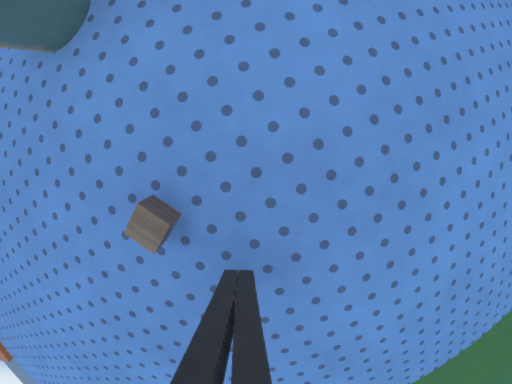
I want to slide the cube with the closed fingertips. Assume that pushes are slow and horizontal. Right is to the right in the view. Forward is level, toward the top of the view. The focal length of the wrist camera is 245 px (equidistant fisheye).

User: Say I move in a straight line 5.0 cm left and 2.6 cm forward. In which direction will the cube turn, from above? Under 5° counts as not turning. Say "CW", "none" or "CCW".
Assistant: CW

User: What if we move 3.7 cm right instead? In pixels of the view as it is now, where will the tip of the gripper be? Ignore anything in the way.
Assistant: (303, 283)
